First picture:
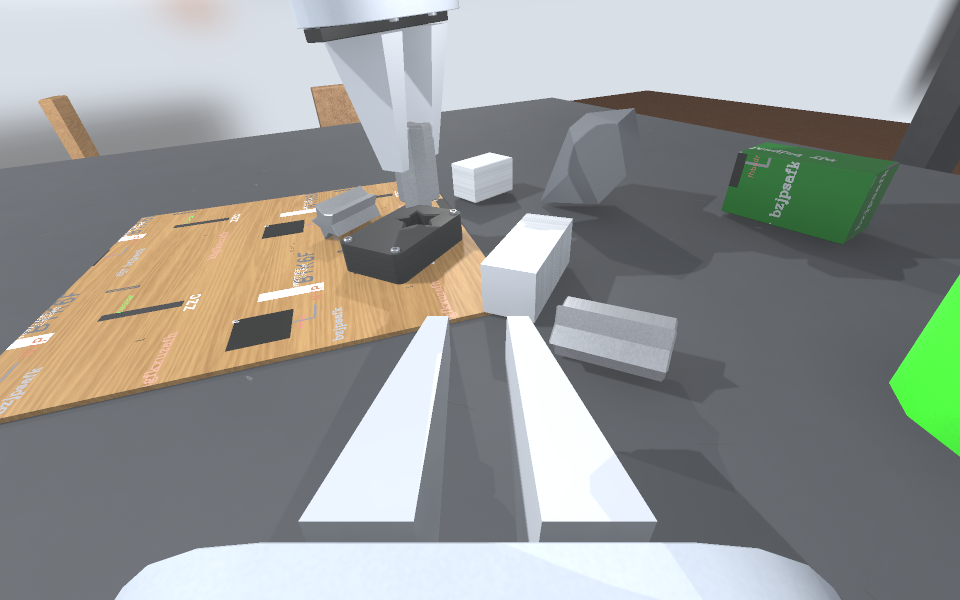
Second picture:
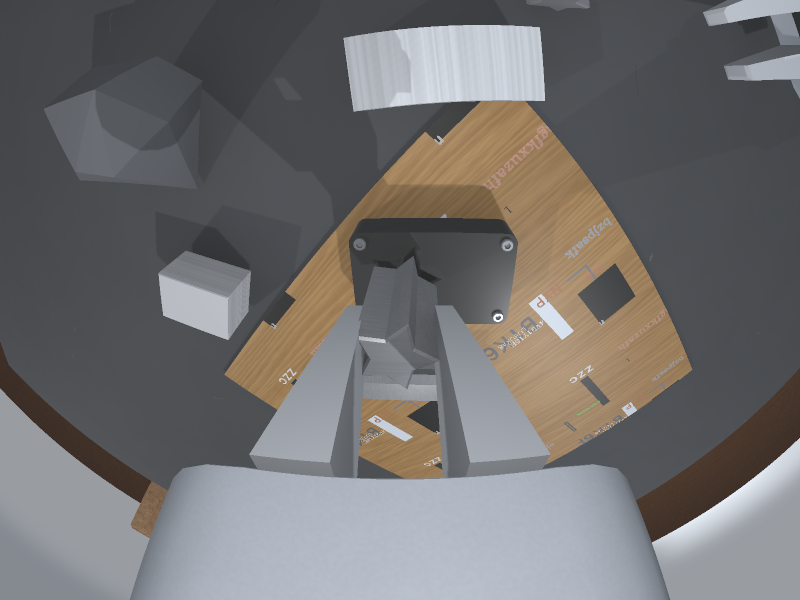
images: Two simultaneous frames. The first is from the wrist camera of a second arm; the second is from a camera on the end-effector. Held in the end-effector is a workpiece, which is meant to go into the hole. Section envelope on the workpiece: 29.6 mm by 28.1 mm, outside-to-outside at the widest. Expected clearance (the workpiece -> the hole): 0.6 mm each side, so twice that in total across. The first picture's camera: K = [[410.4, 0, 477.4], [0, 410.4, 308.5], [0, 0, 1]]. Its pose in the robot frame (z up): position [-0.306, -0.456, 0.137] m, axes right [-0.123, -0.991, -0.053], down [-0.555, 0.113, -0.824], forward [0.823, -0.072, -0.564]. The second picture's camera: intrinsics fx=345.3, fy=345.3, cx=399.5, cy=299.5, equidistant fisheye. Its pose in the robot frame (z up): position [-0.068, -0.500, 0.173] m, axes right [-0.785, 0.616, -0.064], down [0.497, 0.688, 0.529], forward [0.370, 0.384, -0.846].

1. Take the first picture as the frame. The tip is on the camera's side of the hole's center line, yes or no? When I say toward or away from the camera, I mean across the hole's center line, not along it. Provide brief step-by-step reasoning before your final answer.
The first picture: tip at (419,202), hole at (416,219)
The second picture: tip at (402,284), hole at (404,279)
Let g be the gap along the axis, d the offset away from the first picture's camera, and s the offset to the right in the first picture
s ≈ 3.7 mm
In the first picture it looks 11.6 mm out along the axis: 0.93 g + 0.36 d = 11.6
In the second picture it looks -0.5 mm across the axis (right is positive): -0.69 d - 0.72 s = -0.5
Solving: g = 13.7 mm, d = -3.1 mm
Answer: Yes
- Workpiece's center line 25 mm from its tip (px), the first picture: (414,166)
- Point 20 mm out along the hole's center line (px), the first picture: (413,192)
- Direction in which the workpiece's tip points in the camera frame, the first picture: [0.05, 0.82, 0.56]
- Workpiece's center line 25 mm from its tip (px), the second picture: (398,315)
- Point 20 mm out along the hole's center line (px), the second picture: (401,300)
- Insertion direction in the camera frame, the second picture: [0.06, -0.53, 0.85]
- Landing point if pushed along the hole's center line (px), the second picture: (404,270)
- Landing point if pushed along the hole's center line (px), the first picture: (422,220)
